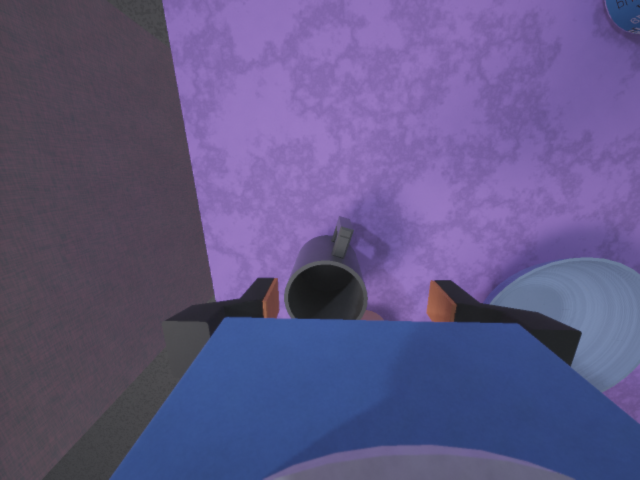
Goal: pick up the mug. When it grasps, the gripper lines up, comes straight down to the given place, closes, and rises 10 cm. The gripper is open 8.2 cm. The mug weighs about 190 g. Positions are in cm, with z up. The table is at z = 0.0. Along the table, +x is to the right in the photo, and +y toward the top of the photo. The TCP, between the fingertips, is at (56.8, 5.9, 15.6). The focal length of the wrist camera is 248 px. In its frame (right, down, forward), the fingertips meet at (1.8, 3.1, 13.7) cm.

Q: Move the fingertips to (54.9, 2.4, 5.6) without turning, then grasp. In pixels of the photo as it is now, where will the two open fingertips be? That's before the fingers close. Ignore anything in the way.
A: (282, 276) and (366, 278)

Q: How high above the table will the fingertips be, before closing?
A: 5.6 cm

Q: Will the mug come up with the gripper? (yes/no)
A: yes
